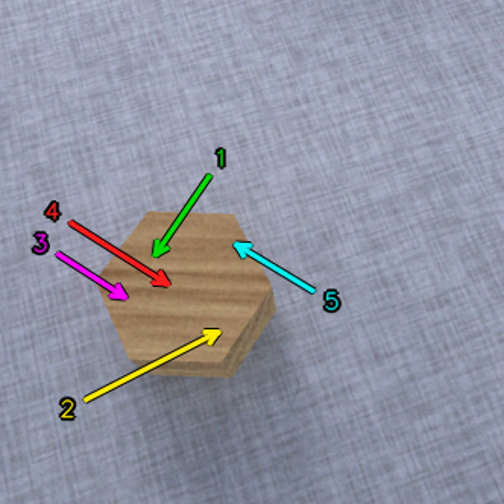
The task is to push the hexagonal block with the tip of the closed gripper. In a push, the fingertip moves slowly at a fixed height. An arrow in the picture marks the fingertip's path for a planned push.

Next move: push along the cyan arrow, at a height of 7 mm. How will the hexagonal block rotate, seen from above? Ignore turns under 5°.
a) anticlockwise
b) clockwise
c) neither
a

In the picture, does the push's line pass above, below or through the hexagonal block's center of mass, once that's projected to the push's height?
Above it

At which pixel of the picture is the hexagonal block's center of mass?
[190, 296]

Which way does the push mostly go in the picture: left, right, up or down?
left

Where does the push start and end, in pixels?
From [312, 290] to [236, 244]
